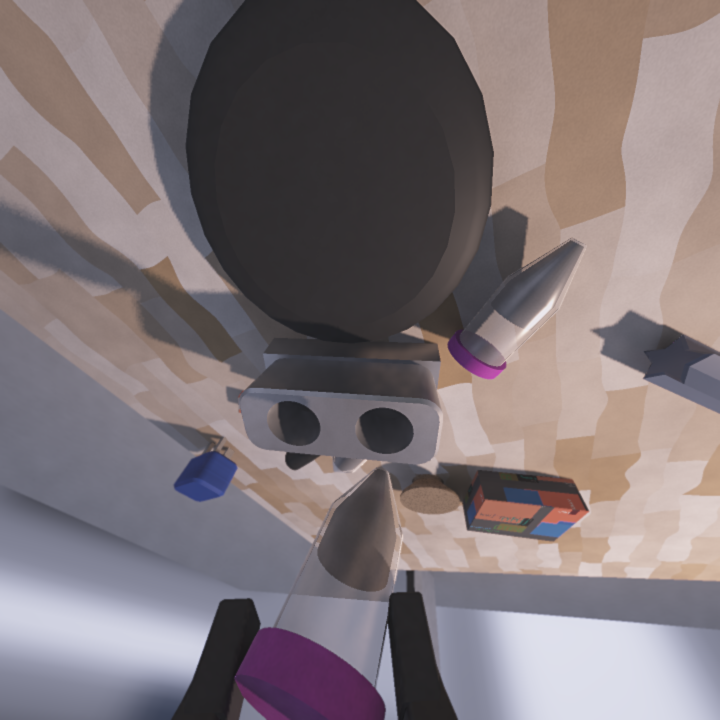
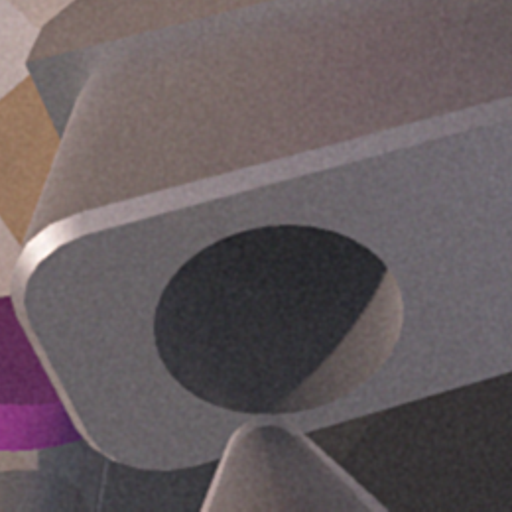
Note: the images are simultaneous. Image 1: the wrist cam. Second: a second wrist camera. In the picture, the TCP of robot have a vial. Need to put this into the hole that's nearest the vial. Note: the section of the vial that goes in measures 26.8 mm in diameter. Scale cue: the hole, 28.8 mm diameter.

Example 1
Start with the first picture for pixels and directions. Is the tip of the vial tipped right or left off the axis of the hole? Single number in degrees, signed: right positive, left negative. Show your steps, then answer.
Tip at [381, 472]
50 mm back along its center line: [334, 618]
If it were straight, that would be at [369, 631]
The difference has a component of 36.4 px left
At about 3.92 px/mm, that's 36.4 / 3.92 = 9.3 mm
Its tail end leans asin(9.3 / 50) = 11° that way, so its tip points right
Answer: 11

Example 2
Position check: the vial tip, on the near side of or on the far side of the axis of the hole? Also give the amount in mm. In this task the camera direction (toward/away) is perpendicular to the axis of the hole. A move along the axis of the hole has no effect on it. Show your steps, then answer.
The first picture: tip at [381, 472], hole at [384, 431]
The second picture: tip at [262, 442], hole at [281, 323]
Let g be the gap along the axis, d the offset away from the first picture's camera, and s the offset to the right in the first picture
s ≈ 0.2 mm
In the first picture it looks 17.0 mm out along the axis: 0.64 g + 0.77 d = 17.0
In the second picture it looks 11.2 mm out along the axis: 0.67 g - 0.72 d + 0.21 s = 11.2
Solving: g = 21.3 mm, d = 4.4 mm
Answer: far side, 4.4 mm
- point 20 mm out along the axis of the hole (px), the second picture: [275, 460]
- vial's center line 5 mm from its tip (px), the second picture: [269, 481]
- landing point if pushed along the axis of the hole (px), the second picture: [270, 296]
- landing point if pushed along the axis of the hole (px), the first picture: [383, 438]

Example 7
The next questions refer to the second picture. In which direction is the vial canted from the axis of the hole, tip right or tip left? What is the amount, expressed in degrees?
left, 10°

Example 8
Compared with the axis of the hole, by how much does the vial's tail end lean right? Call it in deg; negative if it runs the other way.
10

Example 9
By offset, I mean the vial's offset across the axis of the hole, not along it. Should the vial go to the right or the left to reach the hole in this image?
The right

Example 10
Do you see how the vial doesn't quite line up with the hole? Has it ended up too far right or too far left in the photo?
It's ended up too far left.
